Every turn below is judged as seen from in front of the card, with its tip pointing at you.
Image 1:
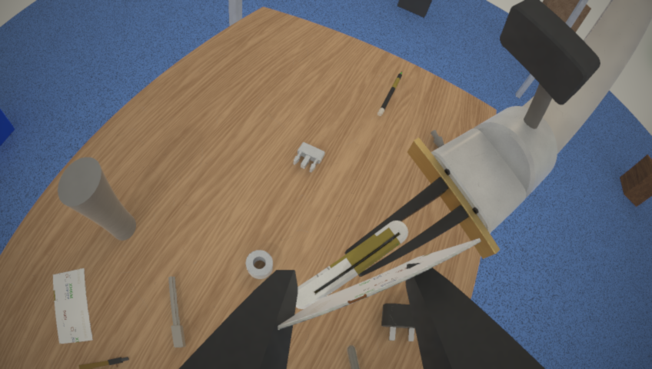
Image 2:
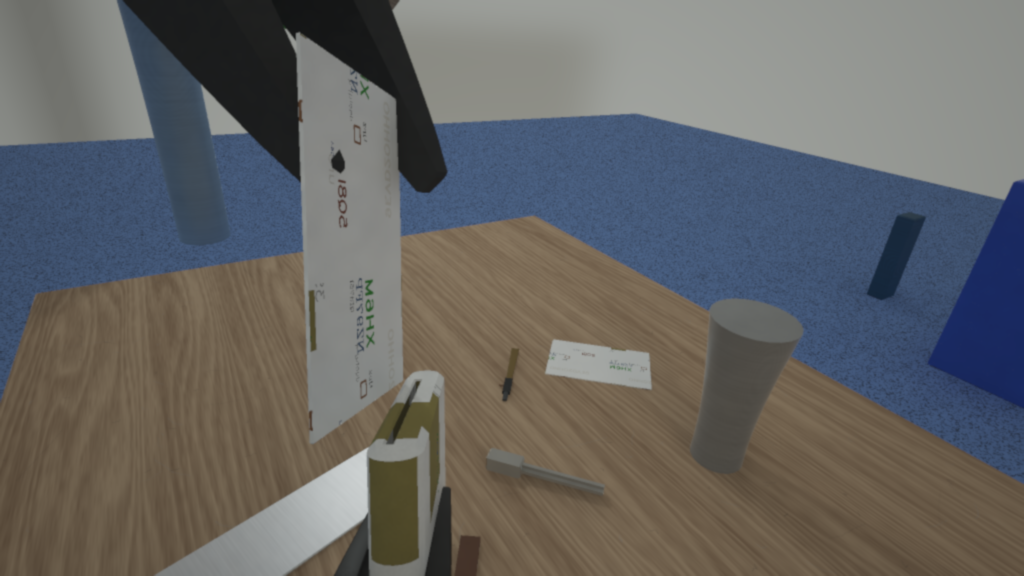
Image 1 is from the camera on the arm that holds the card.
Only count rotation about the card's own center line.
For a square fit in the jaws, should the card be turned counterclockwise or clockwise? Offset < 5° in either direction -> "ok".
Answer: Counterclockwise
